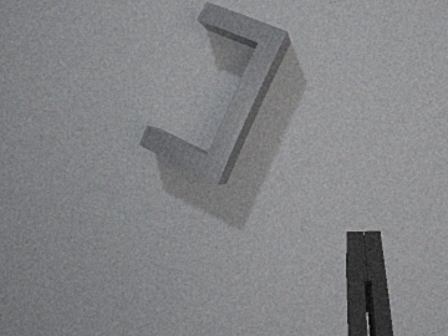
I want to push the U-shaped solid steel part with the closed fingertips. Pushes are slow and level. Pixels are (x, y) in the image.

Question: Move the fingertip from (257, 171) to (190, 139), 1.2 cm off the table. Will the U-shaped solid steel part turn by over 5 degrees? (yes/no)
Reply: yes
